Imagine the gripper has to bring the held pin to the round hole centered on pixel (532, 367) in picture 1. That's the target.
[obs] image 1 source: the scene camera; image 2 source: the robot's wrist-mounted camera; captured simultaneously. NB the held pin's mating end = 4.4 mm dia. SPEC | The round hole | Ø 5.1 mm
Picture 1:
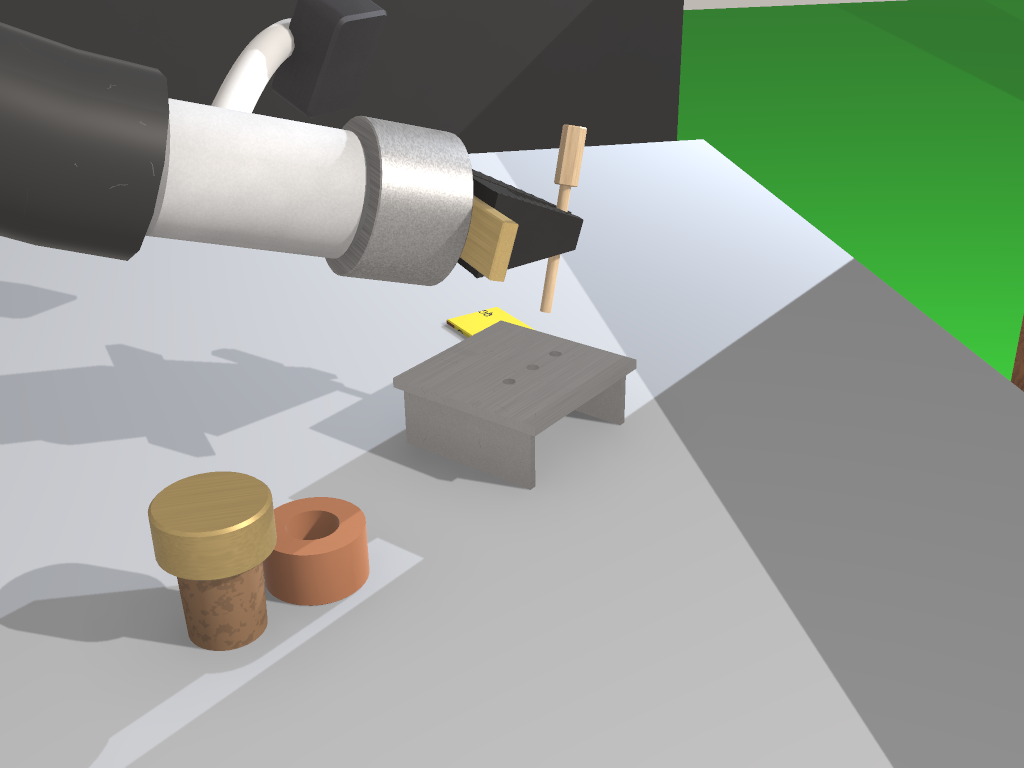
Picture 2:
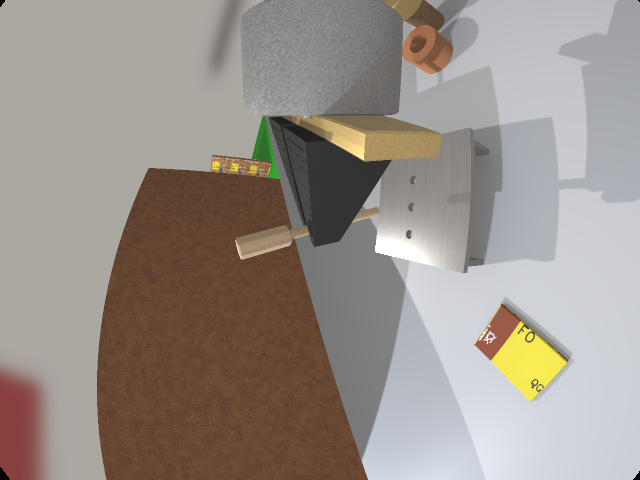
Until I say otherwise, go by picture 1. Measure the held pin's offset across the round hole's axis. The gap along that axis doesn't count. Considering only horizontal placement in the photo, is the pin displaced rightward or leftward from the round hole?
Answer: It's displaced rightward.
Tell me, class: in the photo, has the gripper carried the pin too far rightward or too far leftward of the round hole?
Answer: It has carried it too far rightward.
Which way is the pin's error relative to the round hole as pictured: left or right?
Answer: Right
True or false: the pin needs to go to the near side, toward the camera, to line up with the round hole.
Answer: True
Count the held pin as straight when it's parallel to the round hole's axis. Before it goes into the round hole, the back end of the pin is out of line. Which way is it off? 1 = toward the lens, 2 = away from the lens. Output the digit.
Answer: 2
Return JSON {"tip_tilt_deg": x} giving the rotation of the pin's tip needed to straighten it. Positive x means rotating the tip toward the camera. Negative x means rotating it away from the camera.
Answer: {"tip_tilt_deg": -15}
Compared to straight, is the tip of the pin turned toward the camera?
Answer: Yes
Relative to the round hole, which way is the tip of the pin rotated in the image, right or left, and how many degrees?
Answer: Left, 9 degrees
